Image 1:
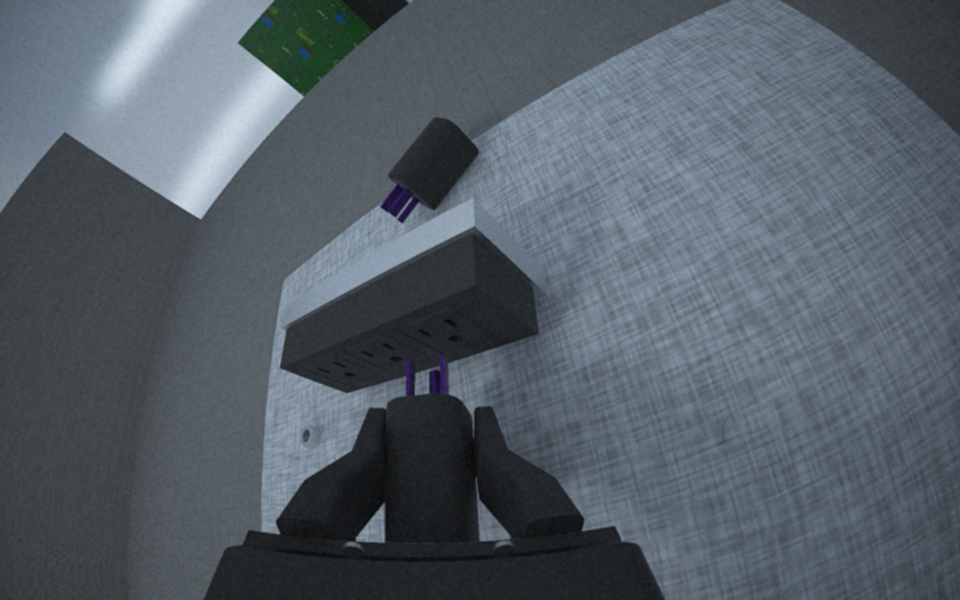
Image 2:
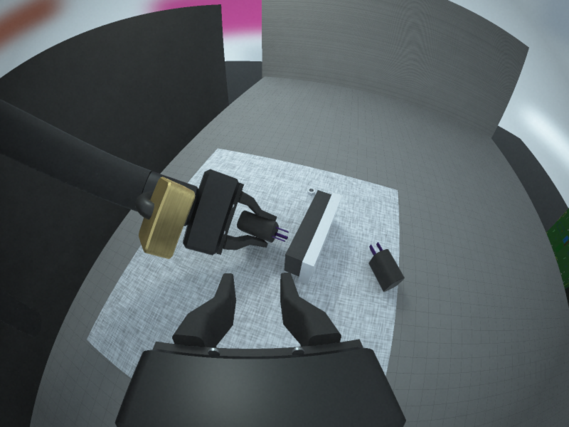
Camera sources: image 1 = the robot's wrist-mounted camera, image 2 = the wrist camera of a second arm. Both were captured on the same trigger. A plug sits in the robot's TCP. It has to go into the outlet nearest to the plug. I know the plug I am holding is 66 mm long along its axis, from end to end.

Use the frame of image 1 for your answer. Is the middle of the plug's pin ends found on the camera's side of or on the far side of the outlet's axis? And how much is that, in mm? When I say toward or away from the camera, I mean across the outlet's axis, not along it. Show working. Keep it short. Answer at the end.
Image 1: tip at (431, 365), outlet at (446, 333)
Image 2: tip at (287, 237), outlet at (293, 245)
Let g be the gap along the axis, d the offset away from image 1's camera, and s the offset to the right in image 1
s ≈ -5.9 mm
In image 1 it looks 12.2 mm out along the axis: 0.89 g + 0.45 d + 0.01 s = 12.2
In image 2 it looks 11.2 mm out along the axis: 0.99 g - 0.15 d - 0.02 s = 11.2
Solving: g = 11.8 mm, d = 3.9 mm
=> Far side, 3.9 mm
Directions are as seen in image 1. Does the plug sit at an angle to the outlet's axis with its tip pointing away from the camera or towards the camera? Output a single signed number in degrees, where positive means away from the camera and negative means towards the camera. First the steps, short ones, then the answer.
If it were straight, the plug would be seen about 68° from end-on
It's seen about 65° from end-on
Its tail end leans 68 - 65 = 3° towards the camera, so its tip points away from the camera
=> 3
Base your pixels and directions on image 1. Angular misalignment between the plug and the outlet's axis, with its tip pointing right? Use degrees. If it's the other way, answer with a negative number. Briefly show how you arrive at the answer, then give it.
Tip at (431, 365)
50 mm back along its center line: (433, 498)
If it were straight, that would be at (432, 499)
The difference has a component of 1.3 px right
At about 2.97 px/mm, that's 1.3 / 2.97 = 0.4 mm
Its tail end leans asin(0.4 / 50) = 0° that way
=> 0
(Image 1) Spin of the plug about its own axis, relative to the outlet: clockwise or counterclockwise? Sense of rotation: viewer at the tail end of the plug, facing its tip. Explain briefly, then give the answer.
Across its tip, its midline runs from (413, 367) to (449, 363)
Matched to the outlet, that would run from (417, 370) to (445, 360)
So it's rolled about 24° clockwise
=> Clockwise
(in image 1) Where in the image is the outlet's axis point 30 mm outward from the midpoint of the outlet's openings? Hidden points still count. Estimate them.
(447, 408)
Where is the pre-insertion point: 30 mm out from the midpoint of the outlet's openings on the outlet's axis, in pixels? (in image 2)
(272, 236)
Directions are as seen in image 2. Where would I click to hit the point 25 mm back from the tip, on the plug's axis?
(269, 231)
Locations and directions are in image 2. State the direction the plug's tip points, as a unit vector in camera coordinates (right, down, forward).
[0.92, 0.33, -0.20]
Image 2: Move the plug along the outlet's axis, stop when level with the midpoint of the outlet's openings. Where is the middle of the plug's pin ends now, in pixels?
(295, 240)
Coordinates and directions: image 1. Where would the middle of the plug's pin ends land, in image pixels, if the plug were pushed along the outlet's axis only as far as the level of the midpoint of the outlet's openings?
(431, 337)
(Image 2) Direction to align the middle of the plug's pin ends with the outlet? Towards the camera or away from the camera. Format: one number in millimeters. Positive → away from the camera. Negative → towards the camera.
-2.9
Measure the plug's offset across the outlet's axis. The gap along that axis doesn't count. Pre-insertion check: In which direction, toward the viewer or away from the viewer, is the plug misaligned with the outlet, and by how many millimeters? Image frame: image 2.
Away from the viewer, 2.9 mm
